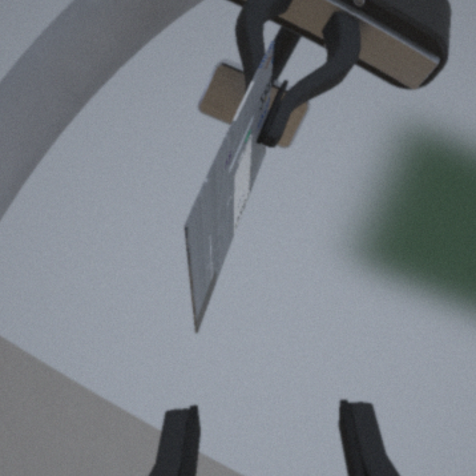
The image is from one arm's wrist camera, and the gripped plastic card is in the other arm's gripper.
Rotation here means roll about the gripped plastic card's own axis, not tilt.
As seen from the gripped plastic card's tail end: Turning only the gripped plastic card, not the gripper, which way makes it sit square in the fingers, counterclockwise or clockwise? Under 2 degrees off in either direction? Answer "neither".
Counterclockwise
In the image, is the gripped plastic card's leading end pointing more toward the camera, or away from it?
Toward
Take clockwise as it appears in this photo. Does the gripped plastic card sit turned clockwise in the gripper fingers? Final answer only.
No
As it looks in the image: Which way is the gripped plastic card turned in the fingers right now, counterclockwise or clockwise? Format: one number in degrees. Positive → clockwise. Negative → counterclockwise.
-19.6
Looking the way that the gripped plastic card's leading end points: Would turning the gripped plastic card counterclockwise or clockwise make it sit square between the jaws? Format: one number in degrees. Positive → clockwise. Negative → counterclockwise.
-19.6
